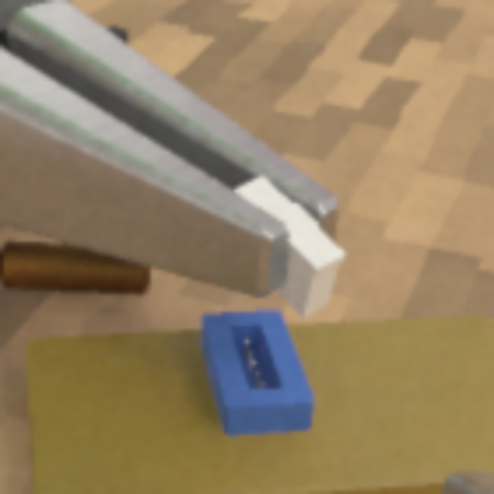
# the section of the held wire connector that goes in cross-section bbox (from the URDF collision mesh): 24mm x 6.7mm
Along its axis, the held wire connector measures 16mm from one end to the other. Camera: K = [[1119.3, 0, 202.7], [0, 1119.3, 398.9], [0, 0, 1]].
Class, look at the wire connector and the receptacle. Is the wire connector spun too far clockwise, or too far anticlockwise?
anticlockwise

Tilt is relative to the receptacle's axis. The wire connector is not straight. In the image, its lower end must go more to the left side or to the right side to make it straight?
right

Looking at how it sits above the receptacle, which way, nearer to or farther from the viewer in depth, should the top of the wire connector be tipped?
Away from the viewer

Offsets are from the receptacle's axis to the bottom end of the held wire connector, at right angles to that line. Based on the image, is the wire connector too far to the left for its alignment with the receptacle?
No

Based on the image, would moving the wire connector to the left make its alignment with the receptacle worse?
No

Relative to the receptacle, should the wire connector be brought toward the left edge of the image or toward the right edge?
It should be brought toward the left edge.

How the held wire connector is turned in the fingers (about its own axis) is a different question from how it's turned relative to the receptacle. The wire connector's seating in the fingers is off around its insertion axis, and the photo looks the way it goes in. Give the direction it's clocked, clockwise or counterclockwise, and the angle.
clockwise, 6°
